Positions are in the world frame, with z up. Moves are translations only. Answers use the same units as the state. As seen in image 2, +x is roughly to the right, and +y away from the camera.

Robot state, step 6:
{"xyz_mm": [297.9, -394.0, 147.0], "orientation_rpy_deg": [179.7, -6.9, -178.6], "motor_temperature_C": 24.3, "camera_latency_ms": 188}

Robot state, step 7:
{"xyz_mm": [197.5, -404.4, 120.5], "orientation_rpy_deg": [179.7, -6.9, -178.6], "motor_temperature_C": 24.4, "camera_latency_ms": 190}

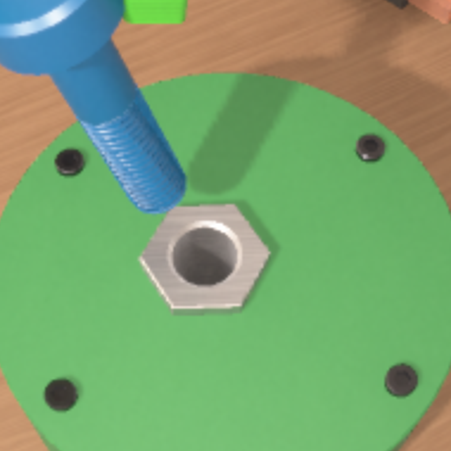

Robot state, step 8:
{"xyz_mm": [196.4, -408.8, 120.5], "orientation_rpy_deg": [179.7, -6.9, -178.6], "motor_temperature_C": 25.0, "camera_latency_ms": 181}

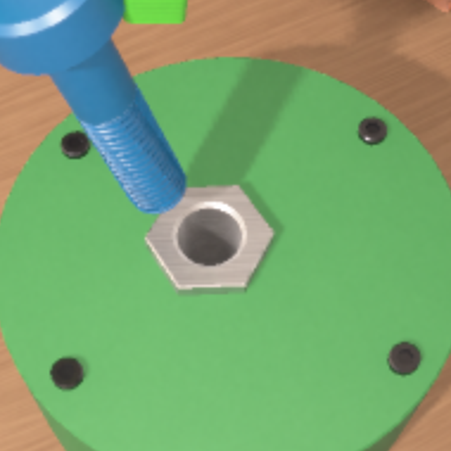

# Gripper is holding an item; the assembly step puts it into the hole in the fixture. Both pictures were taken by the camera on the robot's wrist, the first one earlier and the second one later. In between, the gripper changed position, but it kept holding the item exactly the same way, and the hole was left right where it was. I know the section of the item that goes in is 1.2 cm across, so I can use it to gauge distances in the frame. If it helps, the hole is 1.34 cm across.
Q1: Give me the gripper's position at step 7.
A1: [197.5, -404.4, 120.5]

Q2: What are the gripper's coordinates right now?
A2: [196.4, -408.8, 120.5]

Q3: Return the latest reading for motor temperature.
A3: 25.0 C

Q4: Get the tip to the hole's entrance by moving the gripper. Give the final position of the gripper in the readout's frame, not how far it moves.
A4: [206.1, -412.4, 106.9]

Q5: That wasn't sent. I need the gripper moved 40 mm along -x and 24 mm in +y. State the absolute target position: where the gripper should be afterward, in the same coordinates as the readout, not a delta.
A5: [156.4, -384.8, 120.5]
